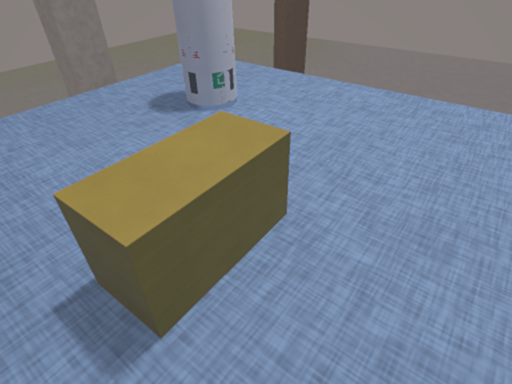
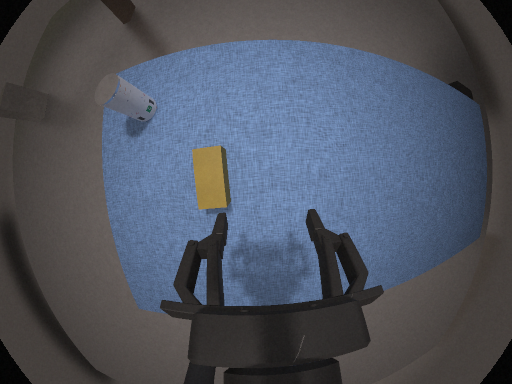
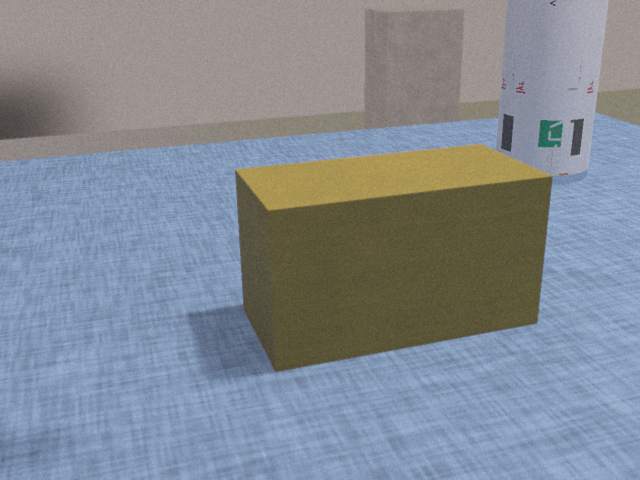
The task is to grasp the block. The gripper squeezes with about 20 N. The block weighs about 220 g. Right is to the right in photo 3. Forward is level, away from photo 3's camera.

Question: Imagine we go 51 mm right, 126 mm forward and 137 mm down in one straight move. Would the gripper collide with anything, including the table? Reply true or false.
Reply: true
